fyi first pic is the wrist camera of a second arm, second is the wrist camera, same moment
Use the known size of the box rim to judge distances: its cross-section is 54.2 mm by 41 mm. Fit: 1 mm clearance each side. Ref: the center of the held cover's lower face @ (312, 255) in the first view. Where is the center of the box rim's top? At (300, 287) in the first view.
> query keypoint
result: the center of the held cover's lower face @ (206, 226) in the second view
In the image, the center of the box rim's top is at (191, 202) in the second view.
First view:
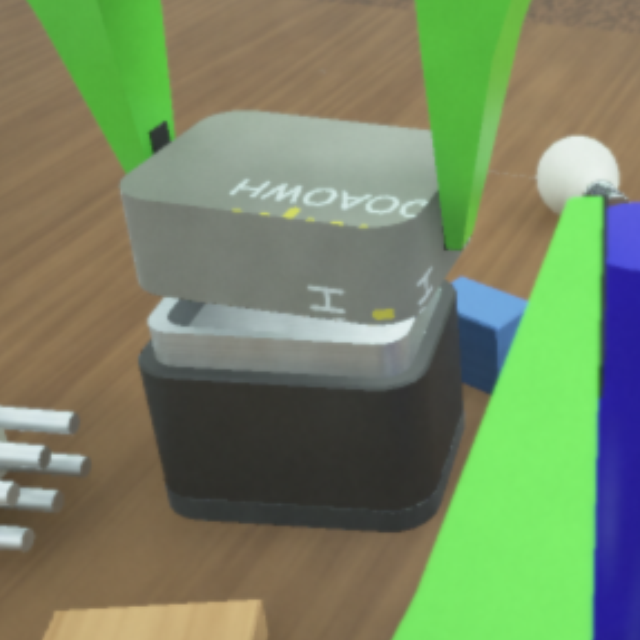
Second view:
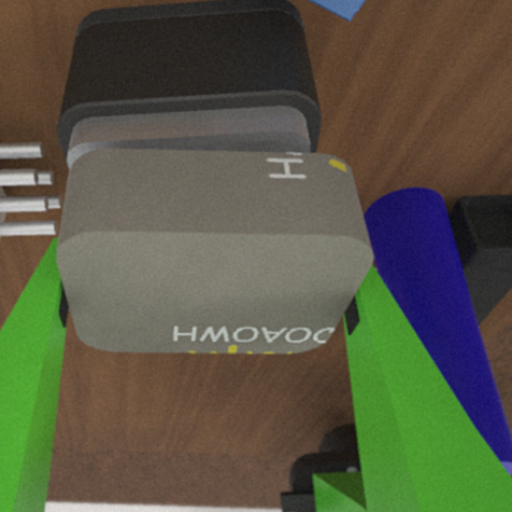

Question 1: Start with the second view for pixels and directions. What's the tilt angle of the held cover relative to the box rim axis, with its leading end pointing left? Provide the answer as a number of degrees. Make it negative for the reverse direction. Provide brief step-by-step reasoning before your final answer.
Leading end at (206, 226)
20 mm back along its center line: (209, 298)
If it were straight, that would be at (207, 298)
The difference has a component of 1.6 px right
At about 4.64 px/mm, that's 1.6 / 4.64 = 0.3 mm
Its back end leans asin(0.3 / 20) = 1° that way, so its leading end points left
So: 1
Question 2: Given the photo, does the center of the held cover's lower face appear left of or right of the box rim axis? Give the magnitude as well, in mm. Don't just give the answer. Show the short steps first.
Leading end at (206, 226), box rim at (191, 202)
Gap along the axis ≈ 7.9 mm
Pushed straight on, it lands at (205, 201)
Its miss has a component of 14.3 px right
Scale that way ≈ 4.07 px/mm
Offset = 14.3 / 4.07 = 3.5 mm
So: Right, 3.5 mm
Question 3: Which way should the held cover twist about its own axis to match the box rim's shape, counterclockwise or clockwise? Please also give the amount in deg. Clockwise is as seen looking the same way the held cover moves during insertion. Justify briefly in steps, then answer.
Across its leading end, its midline runs from (77, 224) to (332, 229)
Matched to the box rim, that would run from (80, 234) to (335, 219)
So it's rolled about 7° clockwise
So: Counterclockwise, 7 degrees
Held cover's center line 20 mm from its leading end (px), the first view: (303, 169)
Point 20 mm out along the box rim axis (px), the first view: (289, 203)
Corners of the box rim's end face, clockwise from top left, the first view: (213, 237), (444, 249), (402, 345), (137, 330)
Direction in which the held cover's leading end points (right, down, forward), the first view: [-0.04, 0.86, 0.51]
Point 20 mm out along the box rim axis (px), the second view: (191, 269)
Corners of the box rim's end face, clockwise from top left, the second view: (60, 143), (314, 129), (294, 249), (100, 257)
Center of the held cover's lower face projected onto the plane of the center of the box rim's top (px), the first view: (316, 288)
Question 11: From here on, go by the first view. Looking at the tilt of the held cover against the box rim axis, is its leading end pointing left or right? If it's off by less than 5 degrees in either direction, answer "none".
none
